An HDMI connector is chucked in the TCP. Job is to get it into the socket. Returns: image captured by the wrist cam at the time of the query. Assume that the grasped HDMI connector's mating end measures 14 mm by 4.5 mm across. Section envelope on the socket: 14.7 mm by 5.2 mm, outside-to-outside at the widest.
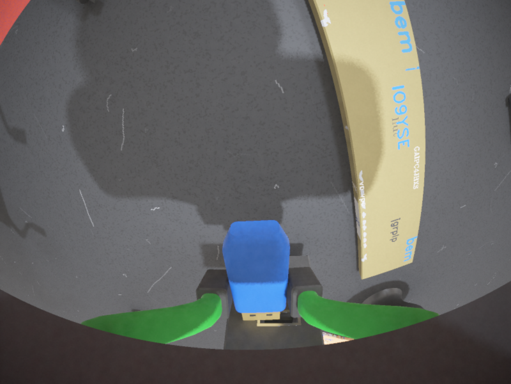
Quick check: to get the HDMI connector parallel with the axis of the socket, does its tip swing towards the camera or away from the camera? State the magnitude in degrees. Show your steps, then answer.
Tip at (261, 315)
30 mm back along its center line: (257, 267)
If it were straight, that would be at (260, 267)
The difference has a component of 0.1 px towards the camera
At about 2.55 px/mm, that's 0.1 / 2.55 = 0.0 mm
Its back end leans asin(0.0 / 30) = 0° that way
Answer: 0°

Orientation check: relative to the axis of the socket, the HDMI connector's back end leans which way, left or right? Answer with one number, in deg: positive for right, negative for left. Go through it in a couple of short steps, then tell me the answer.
Tip at (261, 315)
30 mm back along its center line: (257, 267)
If it were straight, that would be at (260, 267)
The difference has a component of 3.0 px left
At about 3.37 px/mm, that's 3.0 / 3.37 = 0.9 mm
Its back end leans asin(0.9 / 30) = 2° that way, so its tip points right
Answer: -2
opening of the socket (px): (278, 317)
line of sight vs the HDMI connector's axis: 28°
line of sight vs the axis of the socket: 28°

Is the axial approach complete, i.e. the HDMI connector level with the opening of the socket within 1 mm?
yes
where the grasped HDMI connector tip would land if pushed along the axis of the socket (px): (261, 315)
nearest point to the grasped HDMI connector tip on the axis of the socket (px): (279, 317)
